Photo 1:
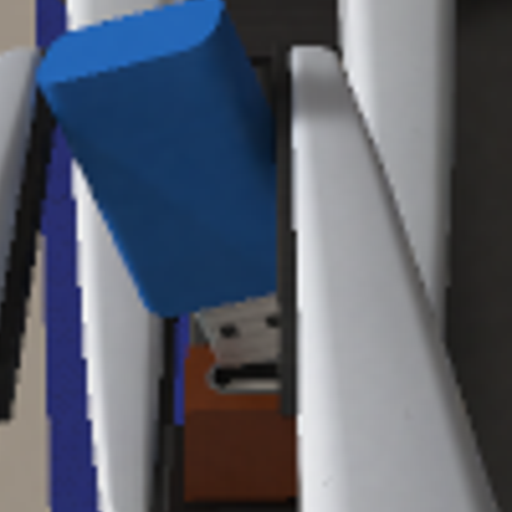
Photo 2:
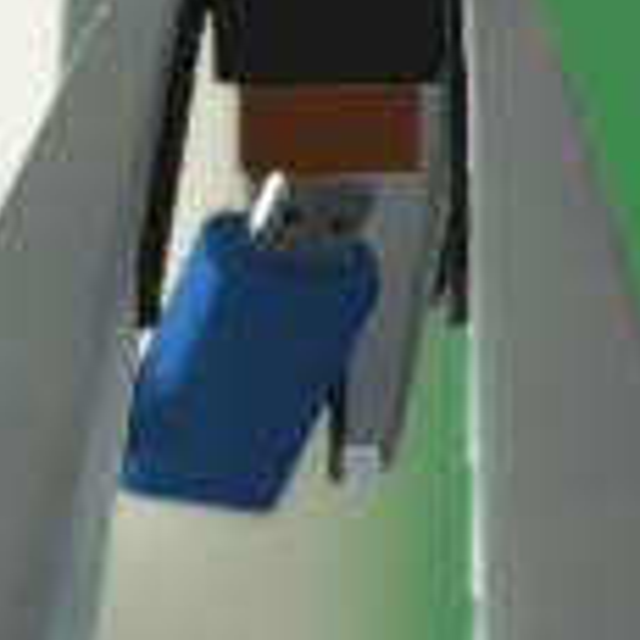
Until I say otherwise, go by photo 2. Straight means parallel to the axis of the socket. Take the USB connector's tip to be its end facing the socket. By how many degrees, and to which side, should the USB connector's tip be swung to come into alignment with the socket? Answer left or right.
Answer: 21 degrees, left
